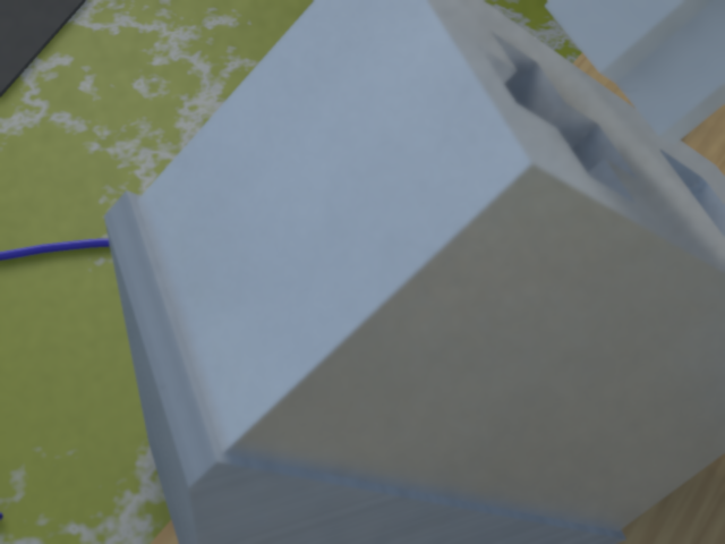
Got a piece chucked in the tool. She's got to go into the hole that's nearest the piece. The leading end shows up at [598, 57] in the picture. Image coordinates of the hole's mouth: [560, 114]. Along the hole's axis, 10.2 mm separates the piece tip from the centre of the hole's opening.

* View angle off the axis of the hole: 79°
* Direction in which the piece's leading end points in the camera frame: [-0.72, 0.61, 0.33]
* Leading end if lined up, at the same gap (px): [605, 72]
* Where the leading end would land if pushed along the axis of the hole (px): [555, 99]

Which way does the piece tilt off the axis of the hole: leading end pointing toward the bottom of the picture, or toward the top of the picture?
Up

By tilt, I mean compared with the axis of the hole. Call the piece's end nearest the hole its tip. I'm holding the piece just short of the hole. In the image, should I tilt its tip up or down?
Down

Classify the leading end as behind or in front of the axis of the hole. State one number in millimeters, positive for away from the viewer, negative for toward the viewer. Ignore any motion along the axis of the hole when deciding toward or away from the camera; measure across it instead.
+6

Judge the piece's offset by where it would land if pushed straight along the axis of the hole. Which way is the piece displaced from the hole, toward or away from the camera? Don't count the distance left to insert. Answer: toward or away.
away

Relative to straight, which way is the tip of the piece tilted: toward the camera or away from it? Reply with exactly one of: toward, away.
toward

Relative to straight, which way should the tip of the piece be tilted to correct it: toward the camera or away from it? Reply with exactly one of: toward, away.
away

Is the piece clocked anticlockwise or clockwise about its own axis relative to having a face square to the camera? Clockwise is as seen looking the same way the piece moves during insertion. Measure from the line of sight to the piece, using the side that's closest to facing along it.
Clockwise

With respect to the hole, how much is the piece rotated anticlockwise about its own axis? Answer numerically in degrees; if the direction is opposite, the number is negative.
+24
